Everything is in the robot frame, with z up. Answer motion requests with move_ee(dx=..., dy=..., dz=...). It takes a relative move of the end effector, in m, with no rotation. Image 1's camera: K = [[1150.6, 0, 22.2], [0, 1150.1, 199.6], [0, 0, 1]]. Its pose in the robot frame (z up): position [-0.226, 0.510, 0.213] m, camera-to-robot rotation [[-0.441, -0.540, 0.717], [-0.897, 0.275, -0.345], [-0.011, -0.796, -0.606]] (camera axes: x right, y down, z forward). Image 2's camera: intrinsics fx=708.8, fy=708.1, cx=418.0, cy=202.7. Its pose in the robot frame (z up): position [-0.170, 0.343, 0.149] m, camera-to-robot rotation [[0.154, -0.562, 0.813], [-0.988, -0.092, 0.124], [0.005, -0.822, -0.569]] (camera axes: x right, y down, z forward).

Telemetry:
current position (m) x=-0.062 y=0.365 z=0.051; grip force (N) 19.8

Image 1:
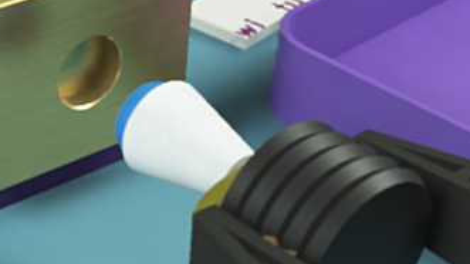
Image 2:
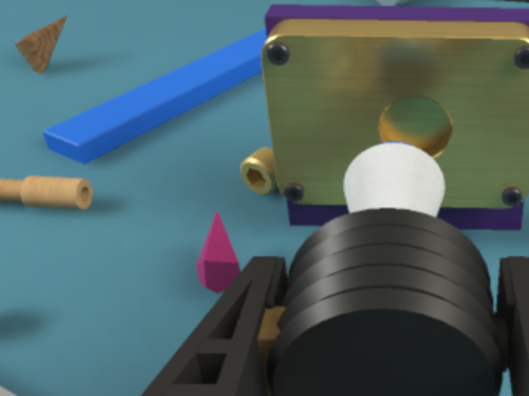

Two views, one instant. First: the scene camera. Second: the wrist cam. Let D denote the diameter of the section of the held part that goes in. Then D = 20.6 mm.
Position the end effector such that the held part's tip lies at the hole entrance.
move_ee(dx=0.030, dy=-0.001, dz=-0.003)
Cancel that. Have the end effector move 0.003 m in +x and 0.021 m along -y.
move_ee(dx=0.003, dy=-0.021, dz=0.000)
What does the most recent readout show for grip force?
19.8 N
